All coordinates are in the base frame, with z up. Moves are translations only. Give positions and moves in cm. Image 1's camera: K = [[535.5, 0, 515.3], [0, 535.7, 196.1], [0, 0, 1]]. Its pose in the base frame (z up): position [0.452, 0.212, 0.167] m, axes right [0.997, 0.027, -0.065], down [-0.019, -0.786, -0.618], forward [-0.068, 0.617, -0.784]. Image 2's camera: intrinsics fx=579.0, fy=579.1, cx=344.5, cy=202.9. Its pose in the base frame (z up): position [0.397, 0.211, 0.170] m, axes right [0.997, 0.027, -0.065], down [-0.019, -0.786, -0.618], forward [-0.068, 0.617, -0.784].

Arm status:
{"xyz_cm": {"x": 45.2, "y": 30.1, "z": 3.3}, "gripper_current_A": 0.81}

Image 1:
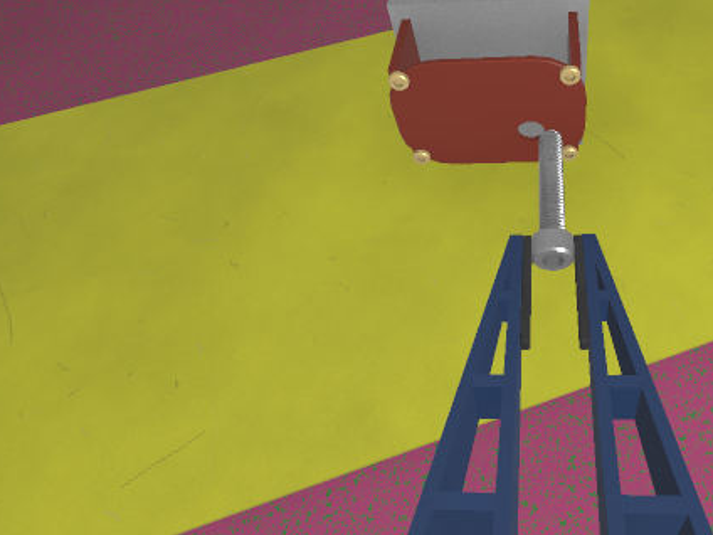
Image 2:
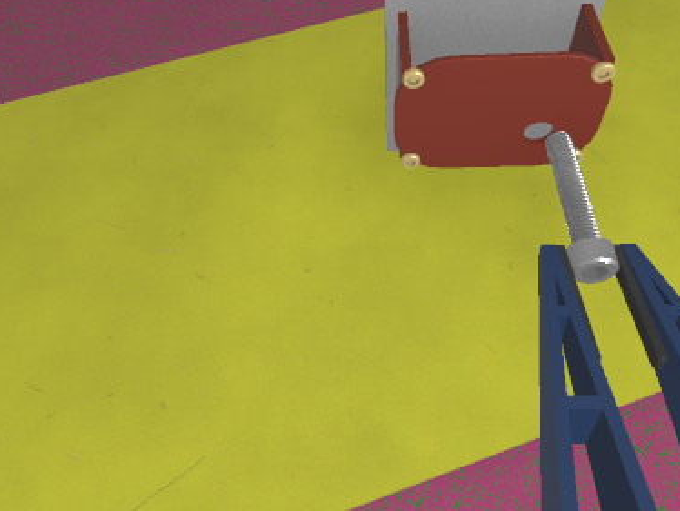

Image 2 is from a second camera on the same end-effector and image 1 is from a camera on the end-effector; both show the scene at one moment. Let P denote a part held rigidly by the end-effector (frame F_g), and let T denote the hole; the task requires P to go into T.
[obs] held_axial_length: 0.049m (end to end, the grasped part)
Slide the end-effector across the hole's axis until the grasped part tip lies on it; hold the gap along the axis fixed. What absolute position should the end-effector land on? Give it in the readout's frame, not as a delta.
{"x": 44.5, "y": 30.1, "z": 3.6}
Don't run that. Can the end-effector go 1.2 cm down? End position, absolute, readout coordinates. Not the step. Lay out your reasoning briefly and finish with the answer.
Now at {"x": 45.2, "y": 30.1, "z": 3.3}
Move by {"x": 0.0, "y": 0.0, "z": -1.2}
x: 45.2 + 0.0 = 45.2
y: 30.1 + 0.0 = 30.1
z: 3.3 - 1.2 = 2.1
Answer: {"x": 45.2, "y": 30.1, "z": 2.1}
